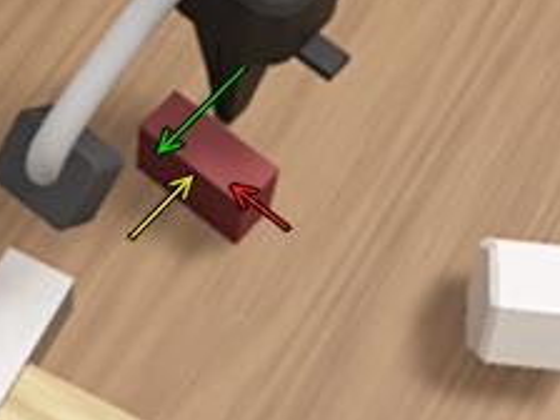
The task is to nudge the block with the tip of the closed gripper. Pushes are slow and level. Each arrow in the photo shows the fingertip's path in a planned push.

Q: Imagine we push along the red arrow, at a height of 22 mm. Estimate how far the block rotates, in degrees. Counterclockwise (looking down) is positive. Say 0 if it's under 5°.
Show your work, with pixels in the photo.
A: The push goes from (287, 228) to (233, 186).
In the photo, it goes mostly left.
The center of mass is at (205, 168).
The push's line passes through the center of mass.
Pushing left, through the center of mass, slides it with almost no turn.
Answer: 0
